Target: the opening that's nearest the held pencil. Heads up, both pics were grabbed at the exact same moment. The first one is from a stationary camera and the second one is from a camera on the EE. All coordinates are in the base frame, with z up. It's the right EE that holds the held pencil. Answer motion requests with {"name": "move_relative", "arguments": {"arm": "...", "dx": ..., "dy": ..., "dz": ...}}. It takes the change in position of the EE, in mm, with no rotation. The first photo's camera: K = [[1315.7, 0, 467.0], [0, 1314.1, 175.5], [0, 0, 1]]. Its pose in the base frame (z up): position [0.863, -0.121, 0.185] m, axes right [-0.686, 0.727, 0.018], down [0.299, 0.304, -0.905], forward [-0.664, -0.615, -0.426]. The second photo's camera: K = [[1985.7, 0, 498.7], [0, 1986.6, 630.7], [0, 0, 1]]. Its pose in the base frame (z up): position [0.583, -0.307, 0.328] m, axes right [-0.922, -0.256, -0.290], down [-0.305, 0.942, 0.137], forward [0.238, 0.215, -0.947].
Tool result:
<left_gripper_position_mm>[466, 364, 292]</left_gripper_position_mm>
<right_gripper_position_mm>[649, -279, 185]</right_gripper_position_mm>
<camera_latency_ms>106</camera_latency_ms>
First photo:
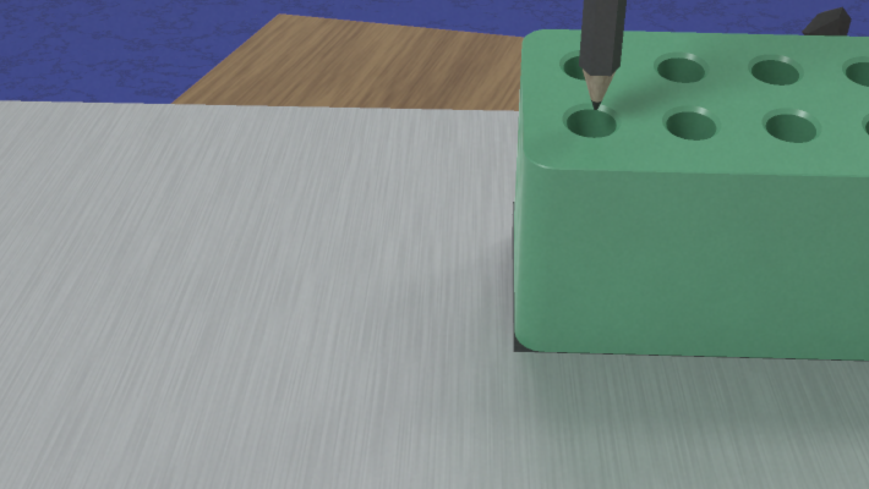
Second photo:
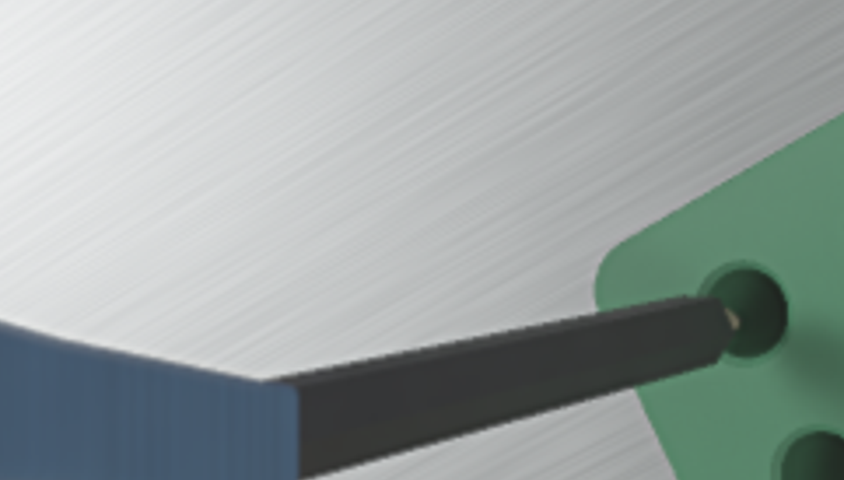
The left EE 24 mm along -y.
{"name": "move_relative", "arguments": {"arm": "left", "dx": 0, "dy": -24, "dz": 0}}
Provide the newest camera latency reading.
106 ms
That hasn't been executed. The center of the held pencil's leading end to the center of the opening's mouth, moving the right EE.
{"name": "move_relative", "arguments": {"arm": "right", "dx": 0, "dy": -1, "dz": -3}}
